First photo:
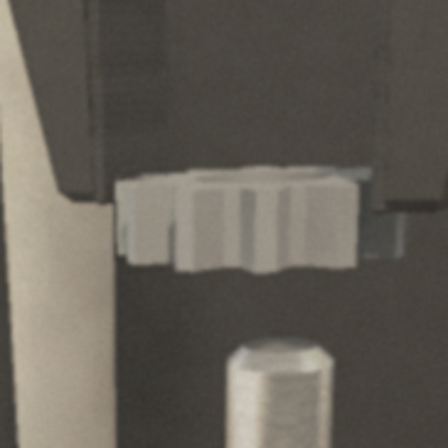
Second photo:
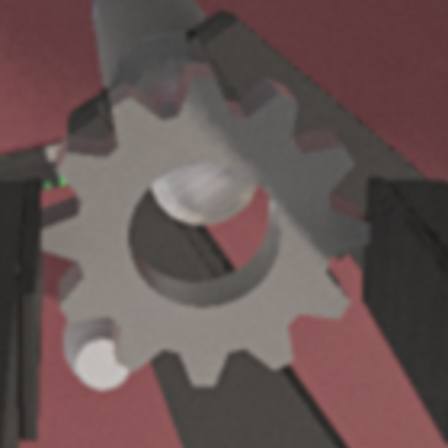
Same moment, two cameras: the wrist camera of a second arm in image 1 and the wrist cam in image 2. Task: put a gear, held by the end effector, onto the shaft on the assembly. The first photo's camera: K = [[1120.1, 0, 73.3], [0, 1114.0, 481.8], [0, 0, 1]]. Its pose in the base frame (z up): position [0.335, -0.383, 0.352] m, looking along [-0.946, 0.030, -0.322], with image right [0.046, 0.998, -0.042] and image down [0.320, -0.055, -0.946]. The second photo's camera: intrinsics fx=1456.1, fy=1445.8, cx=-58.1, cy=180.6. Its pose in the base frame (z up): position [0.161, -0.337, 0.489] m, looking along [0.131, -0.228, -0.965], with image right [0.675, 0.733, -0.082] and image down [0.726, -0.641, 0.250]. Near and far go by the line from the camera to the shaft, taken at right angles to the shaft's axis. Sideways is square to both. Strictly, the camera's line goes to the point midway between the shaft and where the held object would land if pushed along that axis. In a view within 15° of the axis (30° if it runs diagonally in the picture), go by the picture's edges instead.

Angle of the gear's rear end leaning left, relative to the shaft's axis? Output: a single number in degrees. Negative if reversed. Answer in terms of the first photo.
0
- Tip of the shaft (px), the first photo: [280, 345]
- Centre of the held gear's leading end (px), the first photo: [261, 249]
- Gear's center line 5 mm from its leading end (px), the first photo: [261, 206]
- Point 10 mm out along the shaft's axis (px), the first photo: [281, 261]
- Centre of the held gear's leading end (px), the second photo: [196, 214]
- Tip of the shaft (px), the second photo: [206, 177]
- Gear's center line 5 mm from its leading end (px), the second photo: [201, 227]
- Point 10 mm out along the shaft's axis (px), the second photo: [214, 200]
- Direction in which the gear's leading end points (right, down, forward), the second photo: [0.07, -0.26, 0.96]
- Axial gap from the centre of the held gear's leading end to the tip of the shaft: 11 mm
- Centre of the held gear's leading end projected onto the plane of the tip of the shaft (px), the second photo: [187, 187]
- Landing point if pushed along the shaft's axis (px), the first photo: [260, 345]
